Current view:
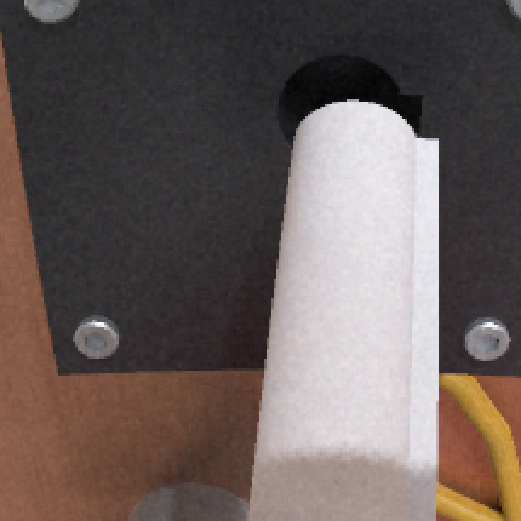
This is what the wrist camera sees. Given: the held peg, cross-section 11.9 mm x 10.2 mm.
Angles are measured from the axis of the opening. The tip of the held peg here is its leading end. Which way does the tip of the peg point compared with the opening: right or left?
Right
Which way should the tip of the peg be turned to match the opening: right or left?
Left
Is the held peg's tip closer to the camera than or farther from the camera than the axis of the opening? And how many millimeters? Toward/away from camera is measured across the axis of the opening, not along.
closer, 0.6 mm
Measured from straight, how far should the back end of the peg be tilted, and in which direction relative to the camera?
20°, toward the camera
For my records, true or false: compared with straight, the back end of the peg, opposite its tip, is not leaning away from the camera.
False
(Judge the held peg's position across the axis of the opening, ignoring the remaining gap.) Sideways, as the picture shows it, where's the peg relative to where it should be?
Too far right
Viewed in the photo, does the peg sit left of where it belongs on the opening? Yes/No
No
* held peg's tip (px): (355, 146)
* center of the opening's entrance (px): (340, 113)
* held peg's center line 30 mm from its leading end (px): (333, 448)
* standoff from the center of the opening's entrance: 10.8 mm
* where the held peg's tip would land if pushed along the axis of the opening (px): (352, 106)
